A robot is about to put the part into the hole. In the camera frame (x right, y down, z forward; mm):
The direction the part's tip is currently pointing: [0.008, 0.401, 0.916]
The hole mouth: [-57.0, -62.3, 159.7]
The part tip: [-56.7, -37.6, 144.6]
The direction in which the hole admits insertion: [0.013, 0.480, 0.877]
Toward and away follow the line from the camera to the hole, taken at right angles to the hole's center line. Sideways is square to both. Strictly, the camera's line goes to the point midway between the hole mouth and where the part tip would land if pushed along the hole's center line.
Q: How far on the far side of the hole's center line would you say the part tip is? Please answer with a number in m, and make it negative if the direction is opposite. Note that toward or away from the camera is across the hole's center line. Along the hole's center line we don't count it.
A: -0.0260
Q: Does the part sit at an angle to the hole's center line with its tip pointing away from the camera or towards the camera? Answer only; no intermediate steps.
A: away
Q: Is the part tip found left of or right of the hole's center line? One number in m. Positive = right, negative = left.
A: -0.0126
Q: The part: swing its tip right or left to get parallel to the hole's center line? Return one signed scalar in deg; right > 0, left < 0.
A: -2
